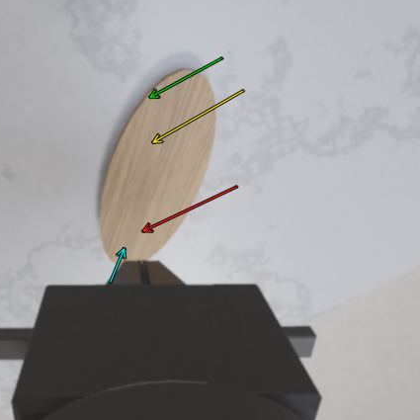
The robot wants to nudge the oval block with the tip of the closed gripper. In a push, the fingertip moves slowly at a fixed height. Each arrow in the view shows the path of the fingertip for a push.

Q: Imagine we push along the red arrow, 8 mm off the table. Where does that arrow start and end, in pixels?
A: From [236, 186] to [143, 231]

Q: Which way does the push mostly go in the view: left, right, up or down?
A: left

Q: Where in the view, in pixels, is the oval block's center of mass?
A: [154, 176]

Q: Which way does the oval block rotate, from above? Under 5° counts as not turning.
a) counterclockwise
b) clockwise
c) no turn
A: b
